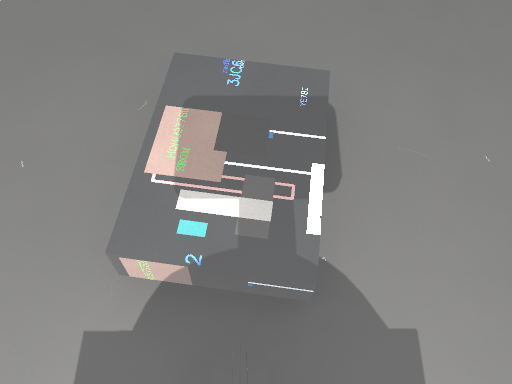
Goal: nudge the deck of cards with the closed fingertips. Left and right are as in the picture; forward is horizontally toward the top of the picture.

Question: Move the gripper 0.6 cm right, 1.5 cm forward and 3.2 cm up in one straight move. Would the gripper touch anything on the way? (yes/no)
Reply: no

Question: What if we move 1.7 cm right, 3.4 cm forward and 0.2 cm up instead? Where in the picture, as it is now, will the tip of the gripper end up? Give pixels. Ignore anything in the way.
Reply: (300, 242)

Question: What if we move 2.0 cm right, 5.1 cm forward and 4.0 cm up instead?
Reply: (330, 109)
